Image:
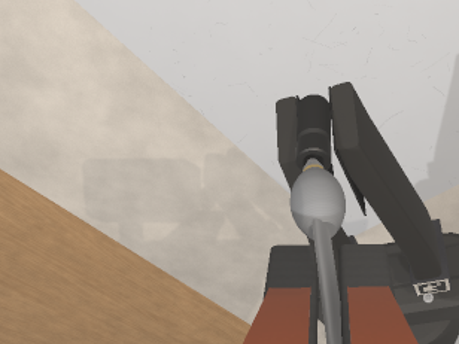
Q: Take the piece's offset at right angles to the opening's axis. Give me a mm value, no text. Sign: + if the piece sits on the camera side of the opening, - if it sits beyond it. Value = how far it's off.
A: 4
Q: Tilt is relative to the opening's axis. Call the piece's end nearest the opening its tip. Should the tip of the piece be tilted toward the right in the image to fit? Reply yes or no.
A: yes
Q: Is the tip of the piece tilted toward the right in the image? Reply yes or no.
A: no
